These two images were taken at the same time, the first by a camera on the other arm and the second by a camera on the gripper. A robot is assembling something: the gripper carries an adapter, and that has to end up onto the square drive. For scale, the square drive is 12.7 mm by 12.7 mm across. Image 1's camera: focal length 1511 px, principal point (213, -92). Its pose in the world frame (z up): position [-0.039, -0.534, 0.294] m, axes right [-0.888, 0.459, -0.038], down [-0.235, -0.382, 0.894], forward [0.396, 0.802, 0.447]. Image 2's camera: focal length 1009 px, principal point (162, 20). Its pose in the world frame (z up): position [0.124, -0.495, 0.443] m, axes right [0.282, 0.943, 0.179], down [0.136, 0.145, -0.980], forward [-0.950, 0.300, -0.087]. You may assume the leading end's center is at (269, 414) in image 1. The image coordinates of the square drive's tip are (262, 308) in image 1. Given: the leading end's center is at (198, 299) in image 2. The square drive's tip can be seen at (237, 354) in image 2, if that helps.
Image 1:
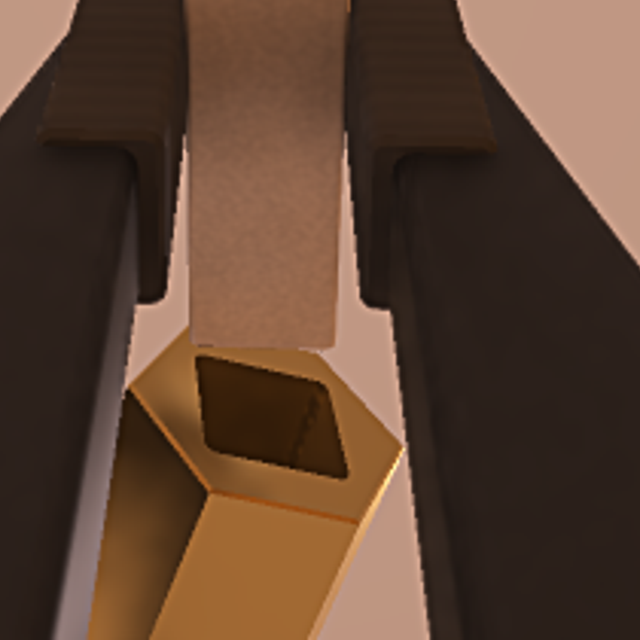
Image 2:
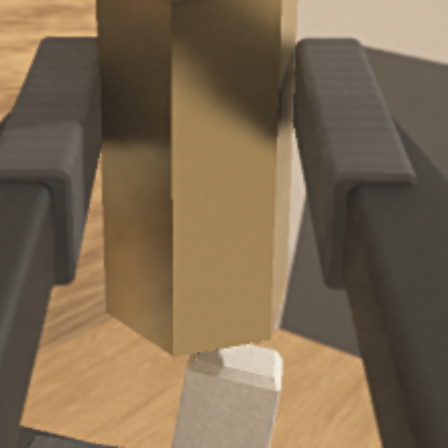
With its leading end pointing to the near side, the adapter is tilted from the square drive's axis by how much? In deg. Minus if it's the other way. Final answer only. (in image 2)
-18.7
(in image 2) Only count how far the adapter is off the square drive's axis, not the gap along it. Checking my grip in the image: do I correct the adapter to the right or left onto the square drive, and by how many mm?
Right, 7 mm
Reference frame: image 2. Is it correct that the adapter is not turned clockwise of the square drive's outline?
No
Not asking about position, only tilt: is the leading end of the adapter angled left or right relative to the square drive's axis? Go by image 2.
Right
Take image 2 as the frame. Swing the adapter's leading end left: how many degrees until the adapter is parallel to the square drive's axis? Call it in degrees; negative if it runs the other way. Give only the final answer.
+8.2
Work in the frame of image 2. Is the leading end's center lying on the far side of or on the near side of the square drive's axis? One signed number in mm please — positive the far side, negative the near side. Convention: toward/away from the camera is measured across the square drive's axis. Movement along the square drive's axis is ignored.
+1
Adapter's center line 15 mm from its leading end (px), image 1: (214, 545)
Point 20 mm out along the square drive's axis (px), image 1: (260, 471)
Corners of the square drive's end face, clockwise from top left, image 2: (203, 333), (276, 350), (274, 378), (195, 359)
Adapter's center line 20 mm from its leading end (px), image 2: (198, 170)
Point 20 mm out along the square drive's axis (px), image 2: (264, 212)
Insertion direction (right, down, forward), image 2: [-0.18, 0.98, 0.05]
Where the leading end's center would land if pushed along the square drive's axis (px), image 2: (190, 342)
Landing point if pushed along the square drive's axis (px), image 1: (270, 361)
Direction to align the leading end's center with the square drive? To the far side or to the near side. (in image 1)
Far side
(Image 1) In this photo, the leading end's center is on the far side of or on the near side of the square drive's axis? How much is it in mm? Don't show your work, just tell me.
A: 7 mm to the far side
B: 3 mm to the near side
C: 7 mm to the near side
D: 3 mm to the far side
C
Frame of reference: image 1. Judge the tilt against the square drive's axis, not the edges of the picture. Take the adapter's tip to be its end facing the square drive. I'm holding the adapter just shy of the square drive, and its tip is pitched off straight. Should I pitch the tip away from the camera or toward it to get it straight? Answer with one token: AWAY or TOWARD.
TOWARD
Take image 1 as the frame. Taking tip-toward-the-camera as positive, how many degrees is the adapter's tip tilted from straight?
-8.3 degrees
